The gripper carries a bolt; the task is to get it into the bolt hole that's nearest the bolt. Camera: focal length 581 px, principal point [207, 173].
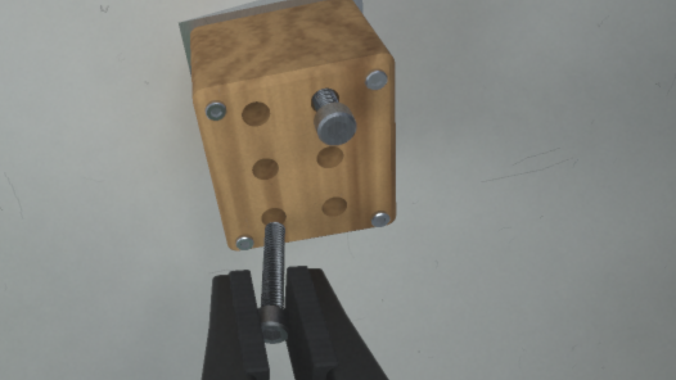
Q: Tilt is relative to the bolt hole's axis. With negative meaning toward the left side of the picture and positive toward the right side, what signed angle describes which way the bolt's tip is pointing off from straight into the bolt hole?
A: +10°
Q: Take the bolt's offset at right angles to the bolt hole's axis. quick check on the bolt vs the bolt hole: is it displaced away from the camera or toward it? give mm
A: away from the camera, 1.7 mm
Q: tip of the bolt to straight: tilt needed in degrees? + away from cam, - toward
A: +4°
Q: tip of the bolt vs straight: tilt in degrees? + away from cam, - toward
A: -4°
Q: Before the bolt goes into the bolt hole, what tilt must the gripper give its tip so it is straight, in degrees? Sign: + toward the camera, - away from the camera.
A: -4°
